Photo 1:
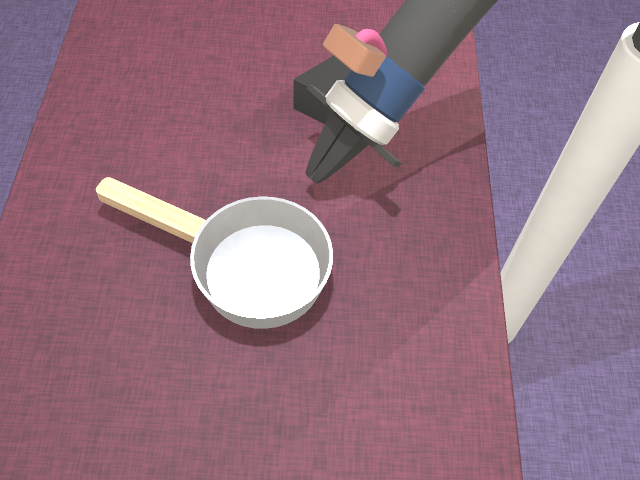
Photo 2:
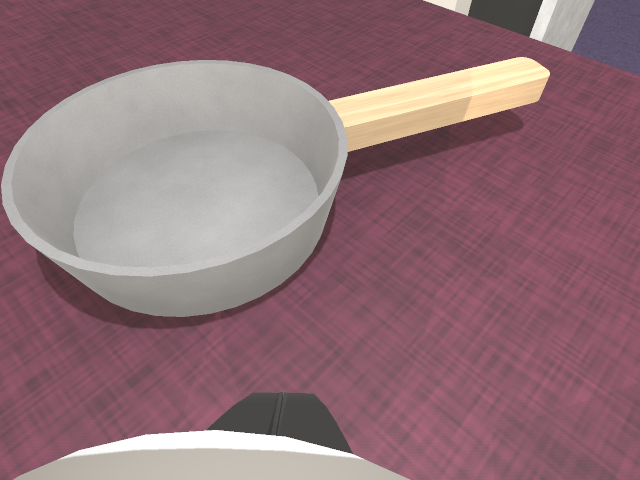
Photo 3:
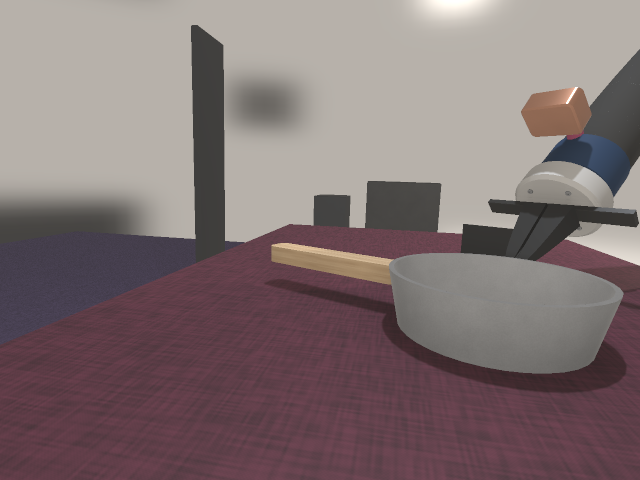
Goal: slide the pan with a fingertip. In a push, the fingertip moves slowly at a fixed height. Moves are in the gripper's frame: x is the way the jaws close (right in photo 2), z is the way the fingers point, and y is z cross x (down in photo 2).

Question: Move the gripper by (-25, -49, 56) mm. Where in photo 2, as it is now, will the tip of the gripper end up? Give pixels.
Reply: (232, 210)

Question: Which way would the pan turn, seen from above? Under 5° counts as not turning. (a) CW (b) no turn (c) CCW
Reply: b
